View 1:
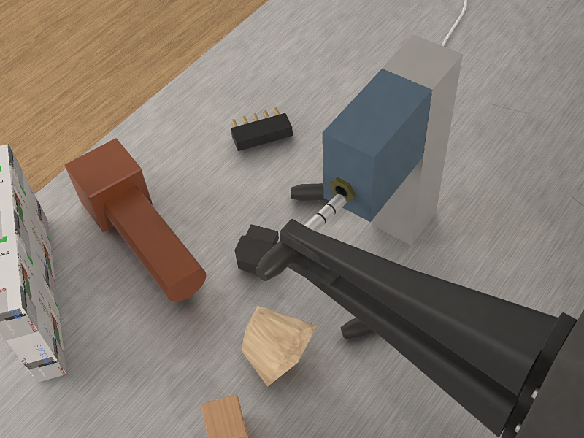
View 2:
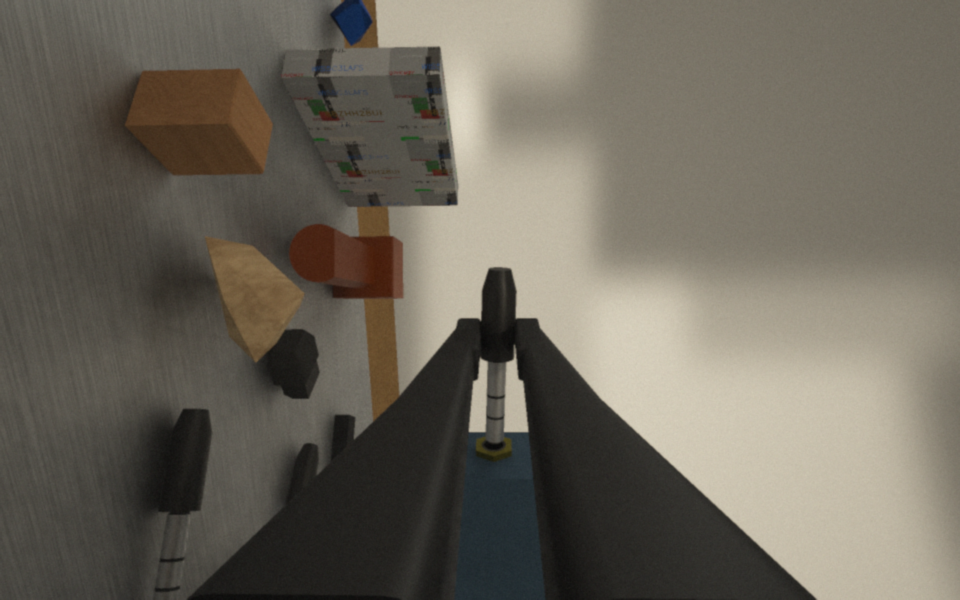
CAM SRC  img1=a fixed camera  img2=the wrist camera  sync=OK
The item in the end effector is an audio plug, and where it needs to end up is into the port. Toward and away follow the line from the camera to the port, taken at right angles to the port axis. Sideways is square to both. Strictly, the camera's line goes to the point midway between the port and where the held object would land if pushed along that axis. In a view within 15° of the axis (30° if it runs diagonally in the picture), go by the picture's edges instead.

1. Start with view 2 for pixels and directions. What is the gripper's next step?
Swing the audio plug's tail end 2° to the left and 5° toward the viewer, pivoting on its tip. Move the audio plug 3.1 mm away from the viewer. Then guide it straight in.
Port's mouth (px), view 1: (341, 191)
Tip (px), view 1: (342, 198)
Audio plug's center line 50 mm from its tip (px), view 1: (275, 261)
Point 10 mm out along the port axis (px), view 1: (329, 204)
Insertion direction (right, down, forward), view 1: [0.59, -0.66, 0.47]
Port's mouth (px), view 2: (493, 444)
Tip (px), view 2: (494, 440)
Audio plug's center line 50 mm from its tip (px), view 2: (499, 298)
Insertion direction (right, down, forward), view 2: [0.02, 0.96, 0.29]
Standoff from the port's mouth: 3.5 mm
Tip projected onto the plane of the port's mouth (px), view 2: (494, 449)
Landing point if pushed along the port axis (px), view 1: (346, 193)
